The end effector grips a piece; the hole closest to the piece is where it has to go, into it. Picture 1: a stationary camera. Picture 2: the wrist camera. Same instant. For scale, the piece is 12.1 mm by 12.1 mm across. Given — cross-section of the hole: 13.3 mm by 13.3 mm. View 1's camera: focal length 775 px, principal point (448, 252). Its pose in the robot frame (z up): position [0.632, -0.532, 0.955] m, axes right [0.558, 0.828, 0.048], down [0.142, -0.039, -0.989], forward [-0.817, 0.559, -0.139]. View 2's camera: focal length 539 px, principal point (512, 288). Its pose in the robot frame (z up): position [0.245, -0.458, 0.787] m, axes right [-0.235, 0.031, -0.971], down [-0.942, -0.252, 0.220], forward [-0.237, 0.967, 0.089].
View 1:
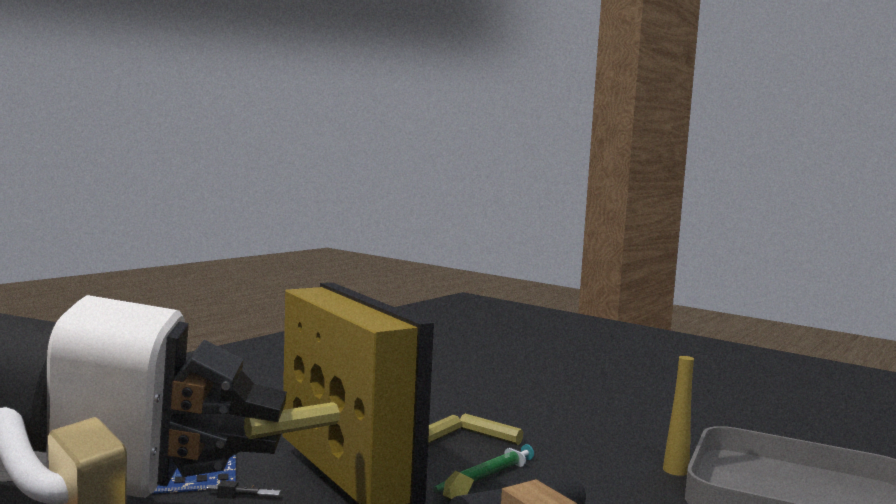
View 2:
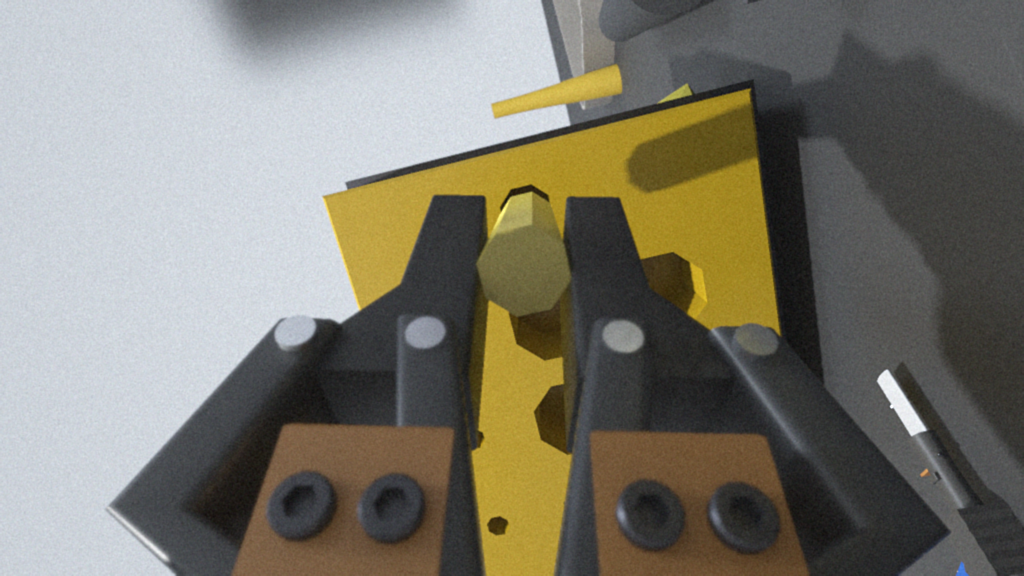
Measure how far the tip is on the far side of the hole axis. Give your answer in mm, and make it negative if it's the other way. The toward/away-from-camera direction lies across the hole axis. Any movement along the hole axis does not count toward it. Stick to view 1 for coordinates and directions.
0
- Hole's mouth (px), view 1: (359, 408)
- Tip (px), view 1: (334, 413)
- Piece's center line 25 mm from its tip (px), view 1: (295, 419)
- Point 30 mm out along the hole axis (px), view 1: (313, 416)
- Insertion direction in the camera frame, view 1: [0.83, -0.04, 0.56]
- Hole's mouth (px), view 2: (526, 211)
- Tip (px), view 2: (527, 219)
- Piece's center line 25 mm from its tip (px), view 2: (526, 237)
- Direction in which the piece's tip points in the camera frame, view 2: [0.04, -0.25, 0.97]
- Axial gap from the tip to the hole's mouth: 16 mm
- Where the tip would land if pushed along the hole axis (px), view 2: (527, 211)
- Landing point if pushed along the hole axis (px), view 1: (359, 409)
